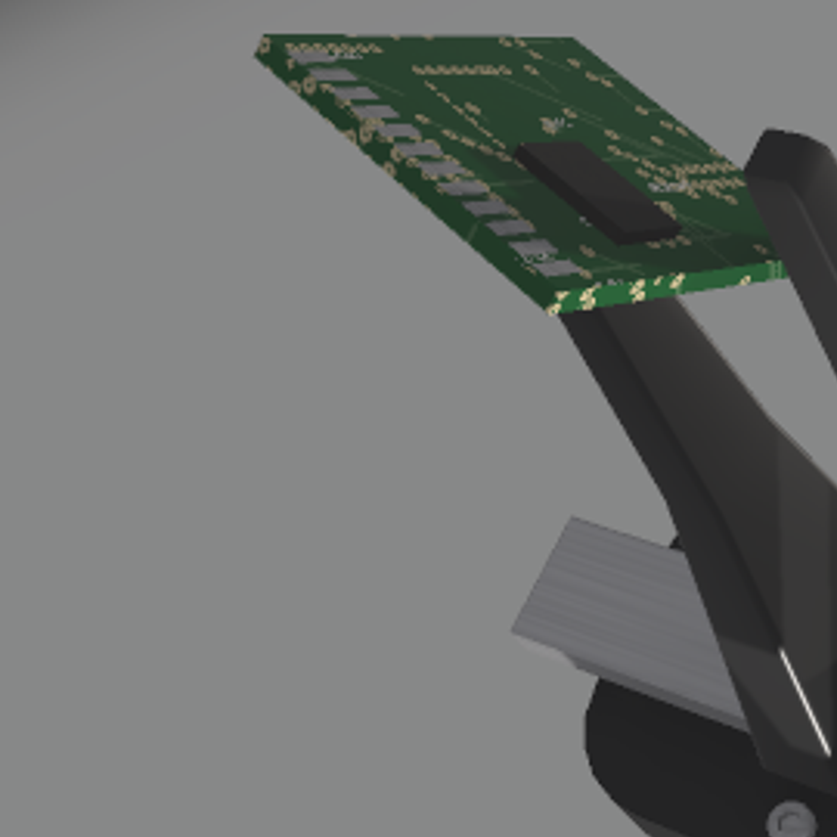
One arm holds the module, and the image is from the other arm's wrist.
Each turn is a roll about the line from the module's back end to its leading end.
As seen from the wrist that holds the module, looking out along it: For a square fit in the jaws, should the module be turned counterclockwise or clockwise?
clockwise
